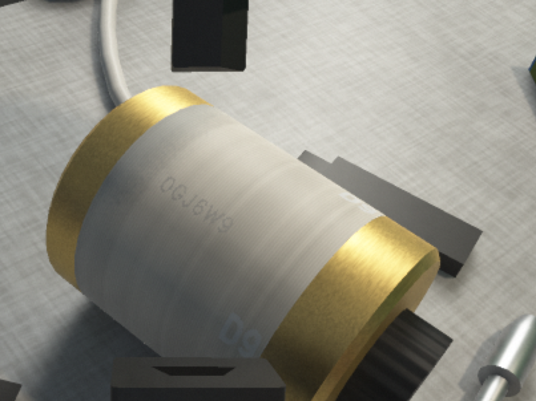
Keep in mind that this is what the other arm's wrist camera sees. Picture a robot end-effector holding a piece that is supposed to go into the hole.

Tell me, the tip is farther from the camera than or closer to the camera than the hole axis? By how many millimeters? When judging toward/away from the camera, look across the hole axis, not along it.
closer, 2.1 mm
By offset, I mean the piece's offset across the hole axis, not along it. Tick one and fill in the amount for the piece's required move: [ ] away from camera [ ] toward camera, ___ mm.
Away from camera, 2.1 mm
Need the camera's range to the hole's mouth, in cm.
10.1 cm
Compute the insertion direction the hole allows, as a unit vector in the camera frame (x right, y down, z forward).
[-0.05, 0.98, 0.19]
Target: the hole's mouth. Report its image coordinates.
(195,371)
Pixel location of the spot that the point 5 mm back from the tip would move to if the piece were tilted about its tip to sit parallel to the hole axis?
(203,29)
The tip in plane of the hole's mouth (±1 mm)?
no
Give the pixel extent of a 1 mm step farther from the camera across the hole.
1.8
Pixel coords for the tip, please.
(201,69)
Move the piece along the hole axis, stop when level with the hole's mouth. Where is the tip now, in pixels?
(191,375)
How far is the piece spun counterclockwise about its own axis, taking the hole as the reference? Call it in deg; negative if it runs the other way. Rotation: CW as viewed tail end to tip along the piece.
-29
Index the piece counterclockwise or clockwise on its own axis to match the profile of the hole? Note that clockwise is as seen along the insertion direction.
counterclockwise
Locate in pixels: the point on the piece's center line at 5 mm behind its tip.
(203,29)
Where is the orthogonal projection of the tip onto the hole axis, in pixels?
(205,72)
